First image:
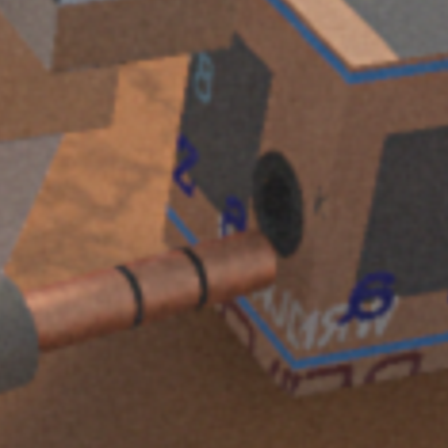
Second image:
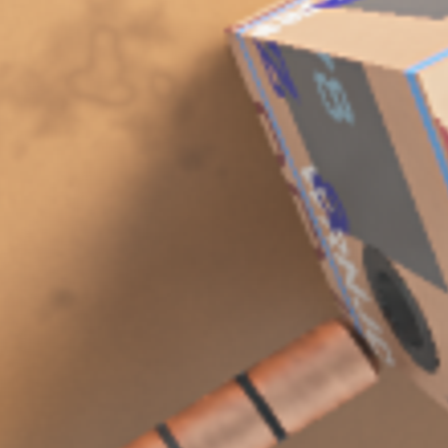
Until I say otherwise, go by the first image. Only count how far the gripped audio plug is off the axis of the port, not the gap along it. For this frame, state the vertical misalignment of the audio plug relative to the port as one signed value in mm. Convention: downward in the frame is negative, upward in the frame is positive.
-5.1 mm
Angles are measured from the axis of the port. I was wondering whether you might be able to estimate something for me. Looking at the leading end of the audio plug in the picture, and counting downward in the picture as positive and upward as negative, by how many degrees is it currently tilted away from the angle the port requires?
-5°
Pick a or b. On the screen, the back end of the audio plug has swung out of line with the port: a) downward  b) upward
a
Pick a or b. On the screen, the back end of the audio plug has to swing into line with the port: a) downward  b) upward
b
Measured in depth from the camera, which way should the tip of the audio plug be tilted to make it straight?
Toward the camera
